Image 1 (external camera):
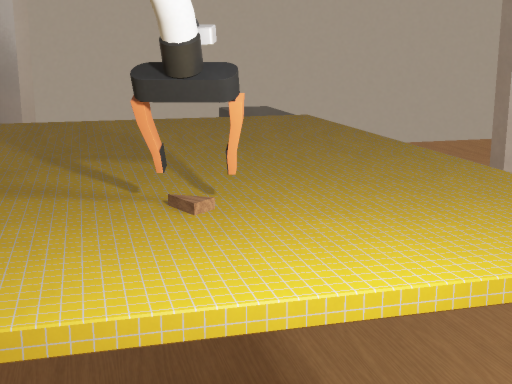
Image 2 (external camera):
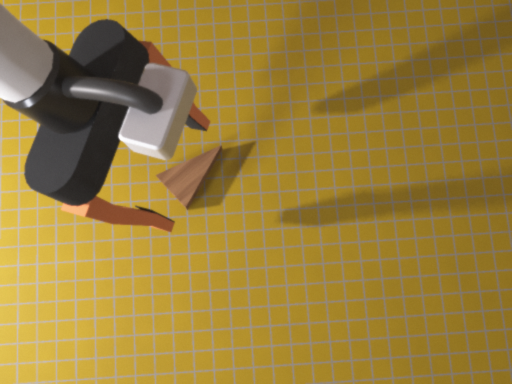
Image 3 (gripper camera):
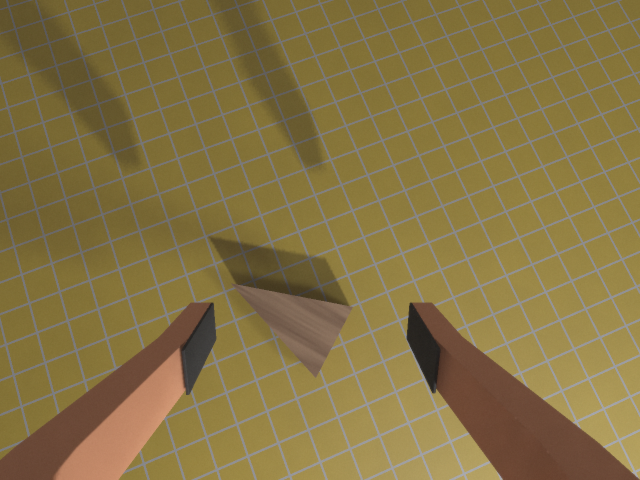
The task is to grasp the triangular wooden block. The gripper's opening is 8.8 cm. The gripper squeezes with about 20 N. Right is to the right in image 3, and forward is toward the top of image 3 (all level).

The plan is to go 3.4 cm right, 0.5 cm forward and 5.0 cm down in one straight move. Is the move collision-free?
No.
